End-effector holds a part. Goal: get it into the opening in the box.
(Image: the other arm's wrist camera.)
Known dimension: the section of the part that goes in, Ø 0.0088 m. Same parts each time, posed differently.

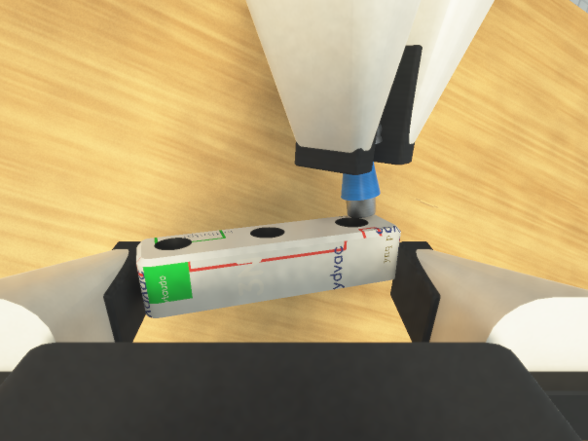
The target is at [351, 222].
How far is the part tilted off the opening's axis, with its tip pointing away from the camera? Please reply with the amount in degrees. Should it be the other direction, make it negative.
2.3

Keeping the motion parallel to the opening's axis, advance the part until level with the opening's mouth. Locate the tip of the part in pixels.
[361, 218]

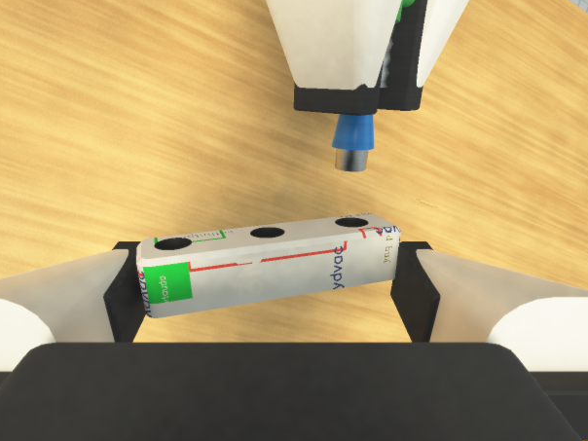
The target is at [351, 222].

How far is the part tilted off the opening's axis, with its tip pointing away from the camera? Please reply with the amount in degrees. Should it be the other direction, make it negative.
1.2

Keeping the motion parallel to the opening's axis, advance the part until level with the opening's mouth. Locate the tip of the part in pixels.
[347, 223]

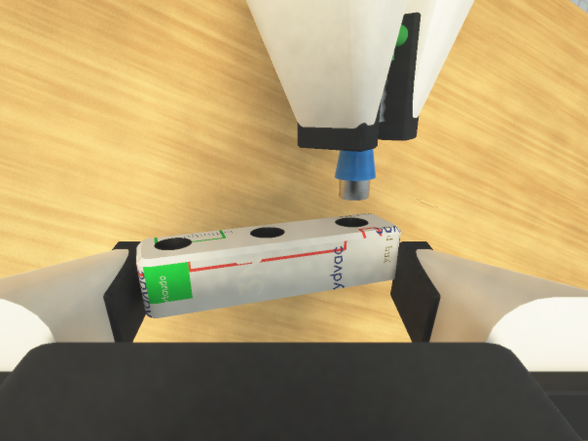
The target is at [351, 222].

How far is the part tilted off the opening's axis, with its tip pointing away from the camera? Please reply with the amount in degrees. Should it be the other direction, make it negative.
-0.1

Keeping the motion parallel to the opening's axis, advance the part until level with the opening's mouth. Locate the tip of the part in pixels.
[352, 222]

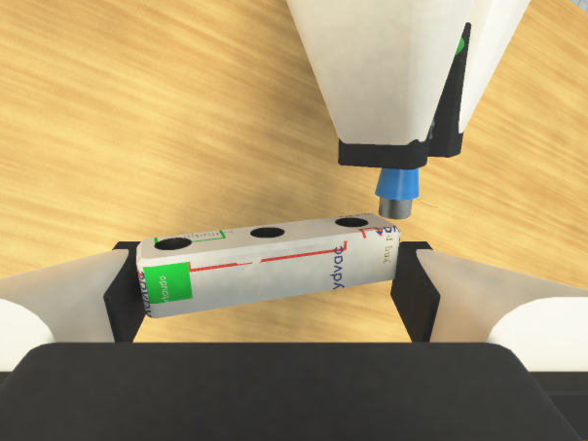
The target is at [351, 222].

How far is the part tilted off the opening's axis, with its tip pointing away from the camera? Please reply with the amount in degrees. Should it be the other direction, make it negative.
2.4

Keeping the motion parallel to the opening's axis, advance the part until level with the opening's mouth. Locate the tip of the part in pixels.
[392, 229]

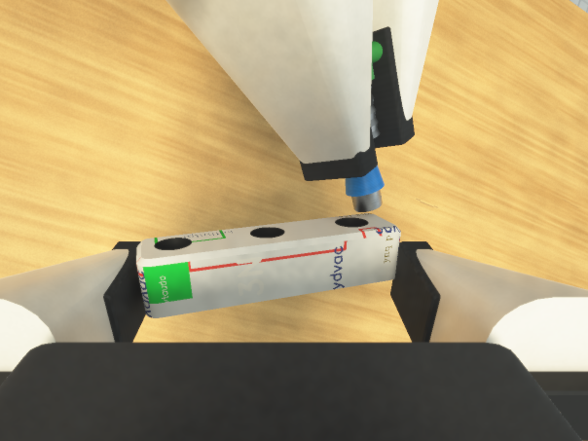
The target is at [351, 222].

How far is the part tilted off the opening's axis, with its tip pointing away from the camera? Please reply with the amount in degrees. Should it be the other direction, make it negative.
6.5

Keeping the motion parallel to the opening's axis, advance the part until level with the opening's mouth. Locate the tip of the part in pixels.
[367, 216]
